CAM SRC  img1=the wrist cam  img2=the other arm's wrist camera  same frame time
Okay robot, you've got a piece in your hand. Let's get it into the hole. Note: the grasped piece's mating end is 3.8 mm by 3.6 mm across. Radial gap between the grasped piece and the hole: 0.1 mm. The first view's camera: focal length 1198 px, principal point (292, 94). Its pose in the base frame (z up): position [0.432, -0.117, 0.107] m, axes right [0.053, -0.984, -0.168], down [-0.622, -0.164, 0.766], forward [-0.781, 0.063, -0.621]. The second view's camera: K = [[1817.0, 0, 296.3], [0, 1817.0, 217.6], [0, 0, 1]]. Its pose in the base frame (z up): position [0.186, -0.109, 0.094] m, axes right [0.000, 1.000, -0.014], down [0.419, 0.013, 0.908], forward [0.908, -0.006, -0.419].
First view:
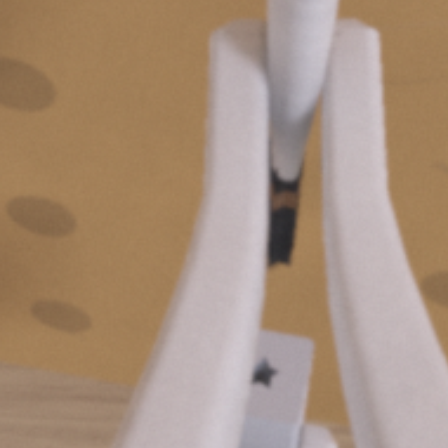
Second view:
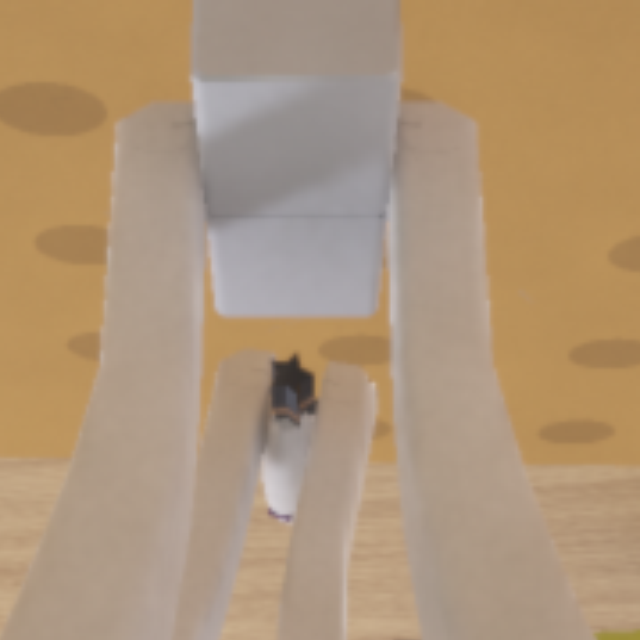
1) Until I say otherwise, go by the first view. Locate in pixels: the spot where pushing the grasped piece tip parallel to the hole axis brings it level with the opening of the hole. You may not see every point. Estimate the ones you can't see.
(268, 367)
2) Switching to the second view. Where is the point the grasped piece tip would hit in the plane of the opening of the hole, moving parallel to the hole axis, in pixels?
(288, 229)
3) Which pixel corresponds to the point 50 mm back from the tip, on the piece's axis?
(295, 473)
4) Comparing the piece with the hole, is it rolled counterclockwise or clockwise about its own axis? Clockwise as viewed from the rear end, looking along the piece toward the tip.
Counterclockwise
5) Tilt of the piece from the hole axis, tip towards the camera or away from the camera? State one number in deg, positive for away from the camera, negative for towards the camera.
-9
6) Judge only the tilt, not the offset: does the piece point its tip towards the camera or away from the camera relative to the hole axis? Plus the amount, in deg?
Towards, 9°
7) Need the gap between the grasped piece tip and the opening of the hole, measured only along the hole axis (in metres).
0.027 m
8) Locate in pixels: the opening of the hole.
(296, 240)
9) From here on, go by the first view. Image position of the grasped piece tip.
(276, 255)
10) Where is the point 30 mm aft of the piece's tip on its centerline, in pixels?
(298, 34)
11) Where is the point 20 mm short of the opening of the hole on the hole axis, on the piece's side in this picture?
(267, 294)
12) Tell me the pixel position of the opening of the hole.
(262, 373)
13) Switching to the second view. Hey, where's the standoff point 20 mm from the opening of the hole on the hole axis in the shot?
(296, 350)
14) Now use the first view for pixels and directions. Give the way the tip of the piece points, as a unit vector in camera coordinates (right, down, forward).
[-0.07, 0.72, 0.69]
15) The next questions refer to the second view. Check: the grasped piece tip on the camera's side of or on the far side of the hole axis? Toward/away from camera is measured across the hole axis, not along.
Far side
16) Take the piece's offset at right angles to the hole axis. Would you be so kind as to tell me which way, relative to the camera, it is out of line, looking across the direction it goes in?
Away from the camera
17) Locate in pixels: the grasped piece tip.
(289, 373)
